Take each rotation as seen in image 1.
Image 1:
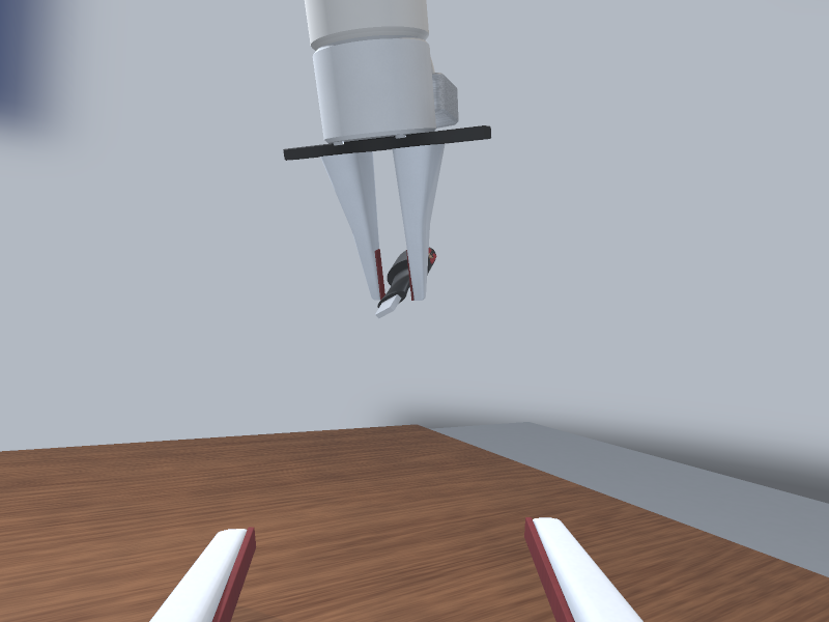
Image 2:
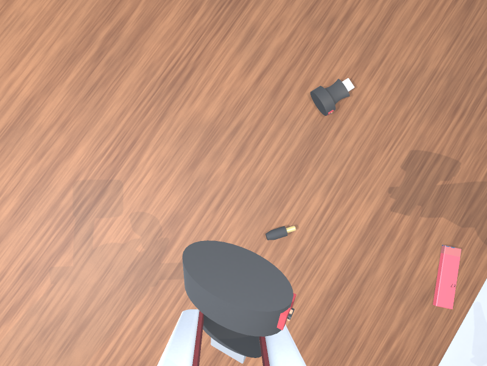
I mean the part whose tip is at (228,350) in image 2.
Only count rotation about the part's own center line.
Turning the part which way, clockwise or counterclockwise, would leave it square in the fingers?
clockwise
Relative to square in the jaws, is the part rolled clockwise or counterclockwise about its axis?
counterclockwise
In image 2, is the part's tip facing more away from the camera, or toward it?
away
